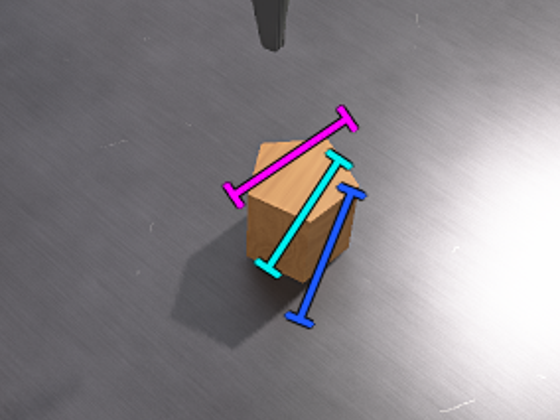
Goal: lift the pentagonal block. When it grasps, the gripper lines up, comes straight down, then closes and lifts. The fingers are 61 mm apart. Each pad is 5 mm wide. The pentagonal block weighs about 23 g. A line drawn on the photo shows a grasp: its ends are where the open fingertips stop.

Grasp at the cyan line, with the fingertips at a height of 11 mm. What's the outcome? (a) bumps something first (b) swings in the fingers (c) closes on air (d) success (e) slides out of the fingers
d
